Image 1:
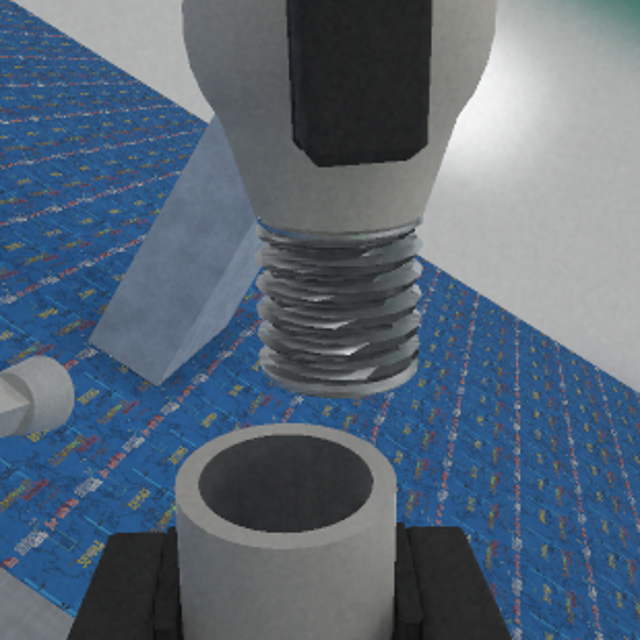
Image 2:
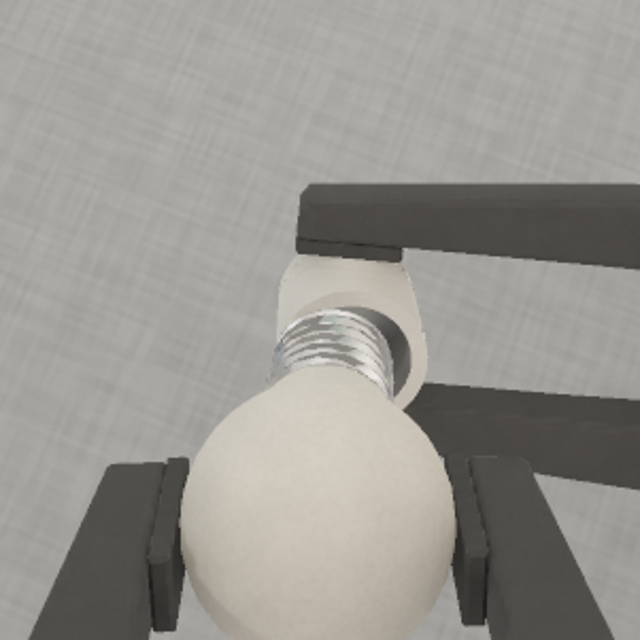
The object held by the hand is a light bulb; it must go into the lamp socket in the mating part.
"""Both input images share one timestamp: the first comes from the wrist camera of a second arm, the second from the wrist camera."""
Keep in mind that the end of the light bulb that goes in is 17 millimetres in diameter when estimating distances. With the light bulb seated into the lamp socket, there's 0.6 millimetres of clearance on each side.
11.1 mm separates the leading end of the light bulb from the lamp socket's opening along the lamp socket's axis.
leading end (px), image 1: [338, 366]
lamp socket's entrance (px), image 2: [351, 361]
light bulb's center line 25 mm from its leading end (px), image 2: [323, 463]
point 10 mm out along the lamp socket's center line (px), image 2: [354, 395]
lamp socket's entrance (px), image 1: [285, 479]
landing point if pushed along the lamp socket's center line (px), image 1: [338, 459]
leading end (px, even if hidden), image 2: [332, 360]
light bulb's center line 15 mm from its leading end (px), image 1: [338, 227]
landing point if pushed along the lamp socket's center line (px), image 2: [330, 325]
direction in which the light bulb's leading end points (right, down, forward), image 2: [0.06, -0.28, 0.96]
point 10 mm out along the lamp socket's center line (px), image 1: [284, 394]
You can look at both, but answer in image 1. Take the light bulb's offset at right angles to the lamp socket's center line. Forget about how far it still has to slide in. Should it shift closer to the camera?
Yes
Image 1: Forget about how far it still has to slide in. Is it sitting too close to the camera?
No
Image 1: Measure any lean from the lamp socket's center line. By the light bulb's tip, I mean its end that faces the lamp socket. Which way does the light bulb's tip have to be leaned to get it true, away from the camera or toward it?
Away
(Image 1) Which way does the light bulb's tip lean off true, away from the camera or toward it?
Toward
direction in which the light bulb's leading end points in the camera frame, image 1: [0.01, 0.96, 0.28]
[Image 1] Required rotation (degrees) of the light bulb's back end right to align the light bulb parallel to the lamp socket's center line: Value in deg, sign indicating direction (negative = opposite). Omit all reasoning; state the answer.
0
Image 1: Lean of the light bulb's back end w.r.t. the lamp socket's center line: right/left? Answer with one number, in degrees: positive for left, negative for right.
0
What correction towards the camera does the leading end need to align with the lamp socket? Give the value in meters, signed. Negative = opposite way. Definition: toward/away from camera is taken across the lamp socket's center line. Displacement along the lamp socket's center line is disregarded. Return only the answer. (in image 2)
-0.0062
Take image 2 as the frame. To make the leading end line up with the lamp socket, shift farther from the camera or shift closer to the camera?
farther
